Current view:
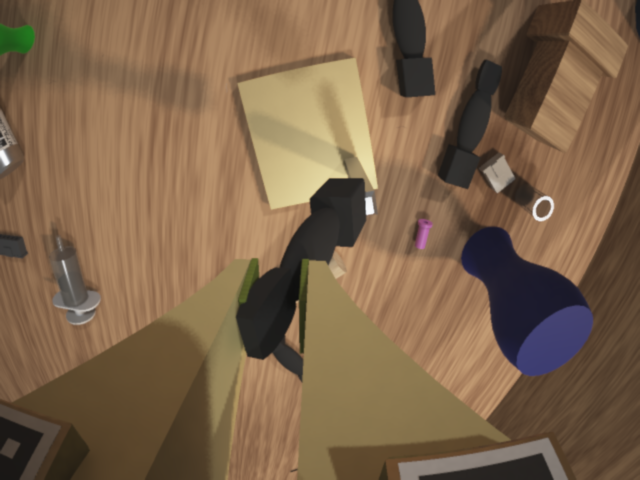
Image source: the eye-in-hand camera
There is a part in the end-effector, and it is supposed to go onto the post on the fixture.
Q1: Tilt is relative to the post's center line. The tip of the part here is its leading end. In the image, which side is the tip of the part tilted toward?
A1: Right

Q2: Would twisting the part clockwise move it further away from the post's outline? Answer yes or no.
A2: Yes

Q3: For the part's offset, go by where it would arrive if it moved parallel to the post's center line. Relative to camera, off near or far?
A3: Near

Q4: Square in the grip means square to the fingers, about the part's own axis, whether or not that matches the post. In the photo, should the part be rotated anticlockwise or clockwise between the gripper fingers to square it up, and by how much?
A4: It should be rotated 7° clockwise between the fingers.

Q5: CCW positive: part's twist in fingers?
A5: +7°

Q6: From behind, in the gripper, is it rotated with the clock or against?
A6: against

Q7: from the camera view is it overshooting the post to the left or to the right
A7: to the left

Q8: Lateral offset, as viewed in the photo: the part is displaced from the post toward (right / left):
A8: Left

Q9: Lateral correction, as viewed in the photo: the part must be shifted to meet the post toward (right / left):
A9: Right
